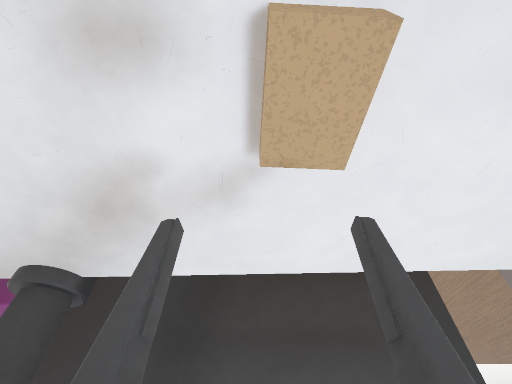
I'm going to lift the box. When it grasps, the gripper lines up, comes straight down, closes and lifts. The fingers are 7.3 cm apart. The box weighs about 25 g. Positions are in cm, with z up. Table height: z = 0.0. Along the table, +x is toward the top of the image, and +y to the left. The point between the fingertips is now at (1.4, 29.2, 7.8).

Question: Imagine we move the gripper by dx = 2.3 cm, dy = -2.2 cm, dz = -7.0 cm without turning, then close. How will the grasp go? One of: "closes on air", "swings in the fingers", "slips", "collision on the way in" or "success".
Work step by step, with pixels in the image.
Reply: Open fingertips: (239, 101) and (370, 97)
Their height above the table: 0.9 cm
Way in: clear.
The fingers overlap it by 1.4 cm from their tips.
Width at the pads: 5.4 cm
Once gripped, the pads press on it about 5° from head-on.
Weight: about 25 g
Center of mass: (312, 99), 0.1 cm horizontally from the middle of where it's gripped
The pads can hold that.
Answer: success
